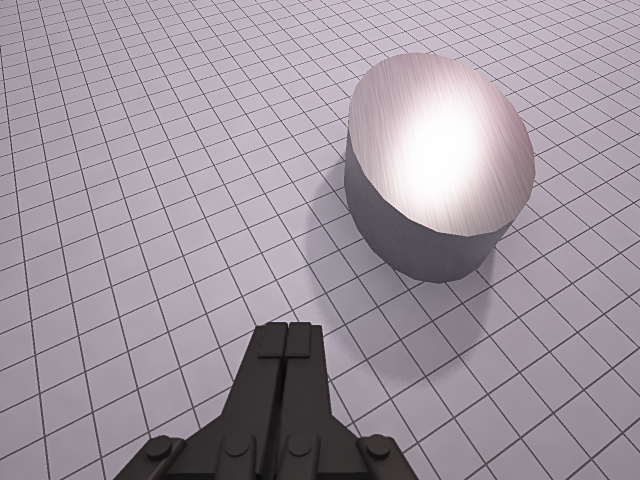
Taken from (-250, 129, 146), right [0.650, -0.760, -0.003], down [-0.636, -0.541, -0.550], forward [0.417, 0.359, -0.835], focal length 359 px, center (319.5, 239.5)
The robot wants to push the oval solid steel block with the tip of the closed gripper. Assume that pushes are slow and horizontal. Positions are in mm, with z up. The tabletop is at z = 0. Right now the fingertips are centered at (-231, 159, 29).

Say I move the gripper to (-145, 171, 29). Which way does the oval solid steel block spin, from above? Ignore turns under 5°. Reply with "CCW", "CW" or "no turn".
no turn

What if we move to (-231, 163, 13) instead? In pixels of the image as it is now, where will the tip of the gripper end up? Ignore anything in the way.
(285, 356)

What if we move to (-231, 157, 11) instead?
(297, 368)

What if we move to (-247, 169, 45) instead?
(220, 353)

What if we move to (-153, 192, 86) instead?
(368, 41)
